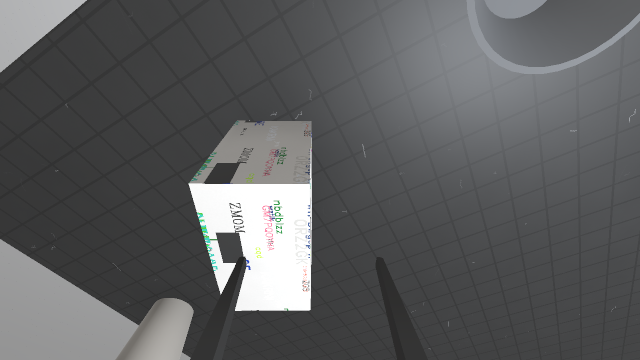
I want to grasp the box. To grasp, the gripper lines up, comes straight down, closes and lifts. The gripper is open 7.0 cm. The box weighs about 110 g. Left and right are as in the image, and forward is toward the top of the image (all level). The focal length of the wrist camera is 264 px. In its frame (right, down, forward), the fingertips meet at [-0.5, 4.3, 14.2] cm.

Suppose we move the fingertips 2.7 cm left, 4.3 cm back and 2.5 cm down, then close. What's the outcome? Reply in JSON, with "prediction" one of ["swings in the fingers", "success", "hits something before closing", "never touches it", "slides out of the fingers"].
{"prediction": "success"}

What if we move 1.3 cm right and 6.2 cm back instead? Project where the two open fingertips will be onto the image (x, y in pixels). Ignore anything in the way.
[279, 325] and [385, 324]

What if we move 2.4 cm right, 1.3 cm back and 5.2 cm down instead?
[297, 217] and [392, 217]

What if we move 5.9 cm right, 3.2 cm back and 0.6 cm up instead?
[353, 305] and [472, 305]

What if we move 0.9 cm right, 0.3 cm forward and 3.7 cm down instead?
[271, 213] and [379, 214]
